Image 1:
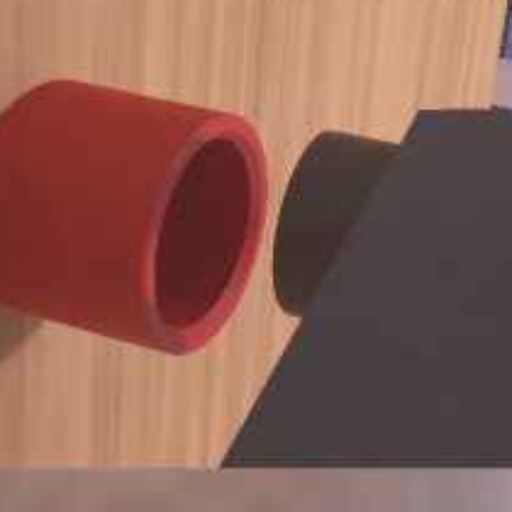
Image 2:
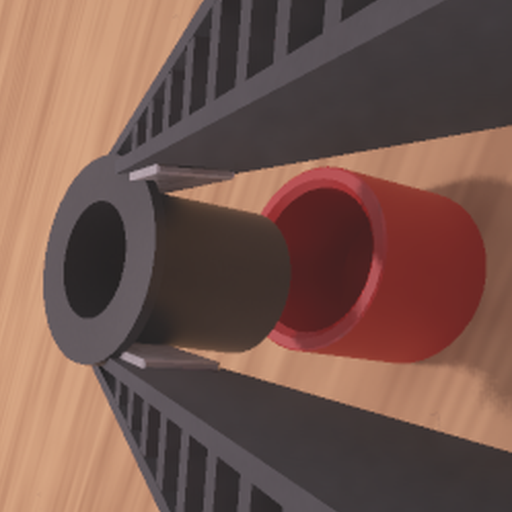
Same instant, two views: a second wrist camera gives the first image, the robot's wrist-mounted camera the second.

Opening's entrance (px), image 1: [213, 235]
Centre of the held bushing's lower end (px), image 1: [314, 223]
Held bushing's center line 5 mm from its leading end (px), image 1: [348, 230]
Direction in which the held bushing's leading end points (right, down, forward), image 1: [-0.95, -0.21, 0.23]
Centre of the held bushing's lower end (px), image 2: [238, 283]
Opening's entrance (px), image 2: [307, 258]
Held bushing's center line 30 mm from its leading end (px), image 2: [98, 260]
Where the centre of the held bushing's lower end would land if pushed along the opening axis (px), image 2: [304, 294]
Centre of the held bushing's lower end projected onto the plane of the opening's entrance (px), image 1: [207, 198]
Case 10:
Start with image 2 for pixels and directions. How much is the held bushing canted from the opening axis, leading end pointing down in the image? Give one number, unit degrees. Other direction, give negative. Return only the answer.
0
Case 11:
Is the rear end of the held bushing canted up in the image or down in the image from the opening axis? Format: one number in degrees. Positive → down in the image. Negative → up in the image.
0
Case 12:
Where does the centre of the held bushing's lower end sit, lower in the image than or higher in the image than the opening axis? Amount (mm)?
Lower, 6.8 mm
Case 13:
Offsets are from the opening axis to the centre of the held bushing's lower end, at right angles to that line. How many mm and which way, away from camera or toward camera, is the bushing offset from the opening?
1.3 mm toward the camera.
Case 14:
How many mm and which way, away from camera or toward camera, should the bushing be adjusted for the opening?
1.3 mm away from the camera.
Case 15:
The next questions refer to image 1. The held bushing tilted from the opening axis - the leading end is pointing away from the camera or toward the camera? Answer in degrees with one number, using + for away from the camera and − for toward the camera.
0
